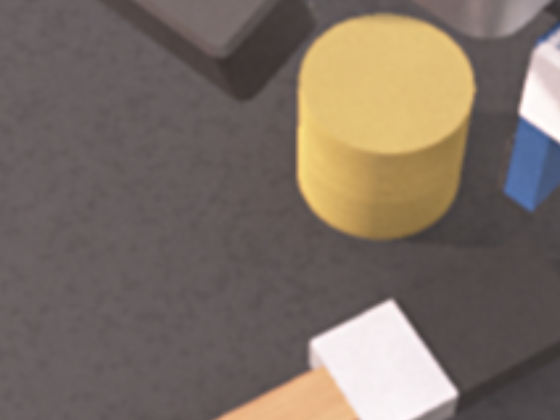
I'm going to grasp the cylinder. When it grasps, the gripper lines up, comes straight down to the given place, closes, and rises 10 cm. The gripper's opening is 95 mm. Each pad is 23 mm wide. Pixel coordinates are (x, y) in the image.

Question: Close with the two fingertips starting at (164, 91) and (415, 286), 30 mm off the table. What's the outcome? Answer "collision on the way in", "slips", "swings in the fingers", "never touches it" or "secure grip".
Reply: never touches it
